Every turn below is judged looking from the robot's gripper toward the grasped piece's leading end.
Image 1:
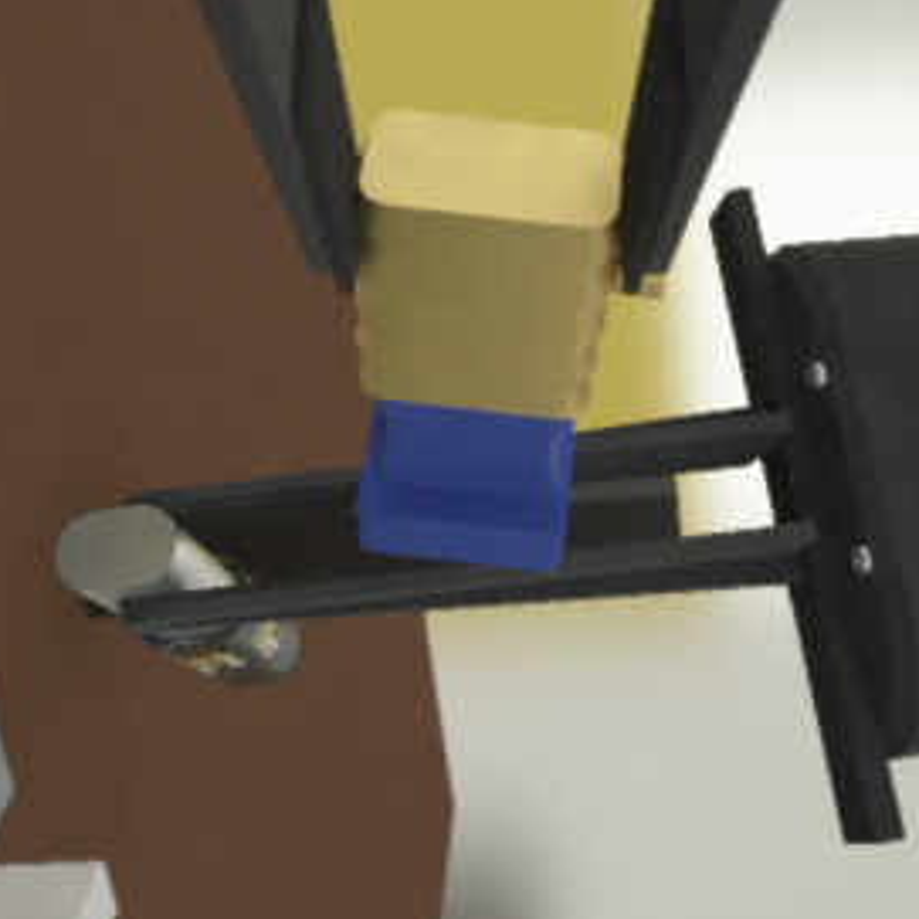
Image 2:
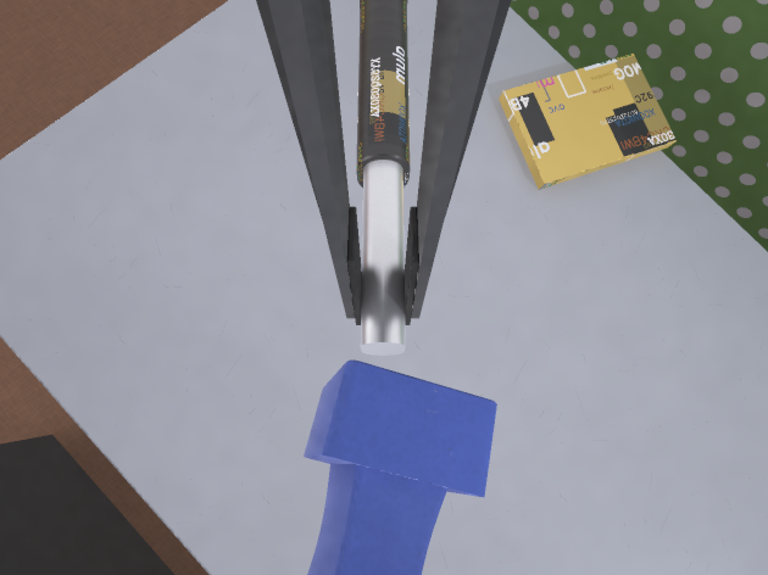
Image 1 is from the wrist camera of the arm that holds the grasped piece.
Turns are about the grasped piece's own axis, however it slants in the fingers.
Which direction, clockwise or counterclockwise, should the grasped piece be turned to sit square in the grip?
counterclockwise
